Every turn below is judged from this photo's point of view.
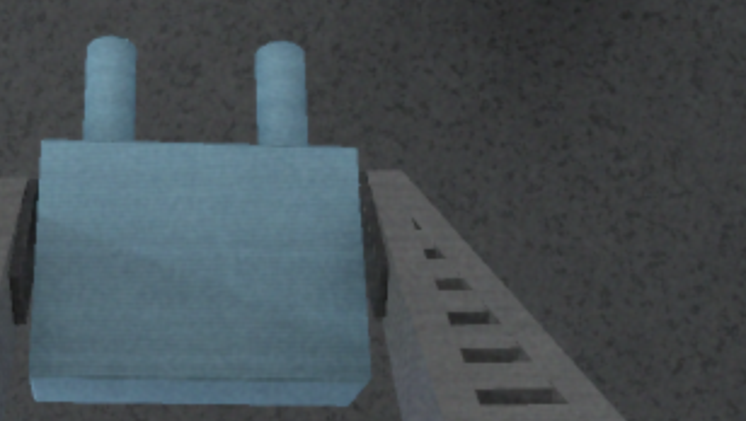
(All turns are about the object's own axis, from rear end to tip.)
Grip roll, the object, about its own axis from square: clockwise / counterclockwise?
clockwise
